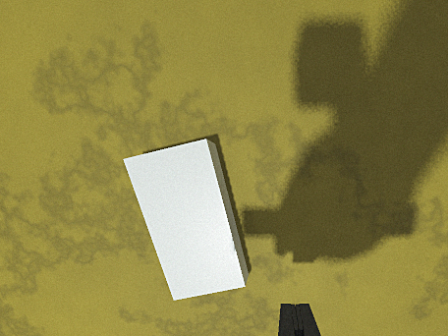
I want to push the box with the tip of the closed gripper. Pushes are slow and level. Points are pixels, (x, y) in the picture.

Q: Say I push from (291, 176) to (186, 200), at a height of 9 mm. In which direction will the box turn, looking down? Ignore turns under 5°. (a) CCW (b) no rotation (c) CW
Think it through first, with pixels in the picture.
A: In the picture, it goes mostly left.
The center of mass is at (194, 224).
The push's line passes above the center of mass.
Pushing left, above the center of mass, turns it counterclockwise.
Answer: a
